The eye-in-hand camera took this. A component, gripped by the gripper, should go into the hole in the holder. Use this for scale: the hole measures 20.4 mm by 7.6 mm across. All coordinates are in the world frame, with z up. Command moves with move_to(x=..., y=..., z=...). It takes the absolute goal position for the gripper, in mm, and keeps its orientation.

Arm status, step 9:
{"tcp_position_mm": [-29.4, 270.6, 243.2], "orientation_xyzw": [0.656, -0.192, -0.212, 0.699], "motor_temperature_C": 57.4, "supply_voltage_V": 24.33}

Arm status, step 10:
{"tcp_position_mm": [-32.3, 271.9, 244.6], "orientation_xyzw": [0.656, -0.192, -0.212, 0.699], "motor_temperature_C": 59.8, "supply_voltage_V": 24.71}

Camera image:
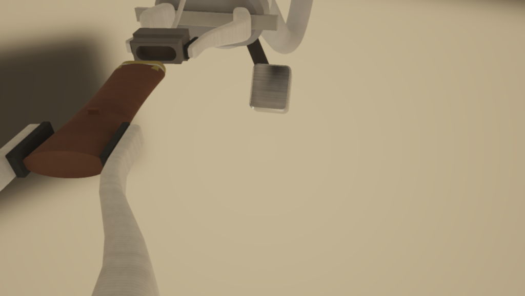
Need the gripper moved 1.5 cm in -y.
move_to(x=-32.3, y=256.9, z=244.6)

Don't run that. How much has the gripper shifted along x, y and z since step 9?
[-2.9, 1.3, 1.4]

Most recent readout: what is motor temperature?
59.8 C

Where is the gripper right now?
[-32.3, 271.9, 244.6]
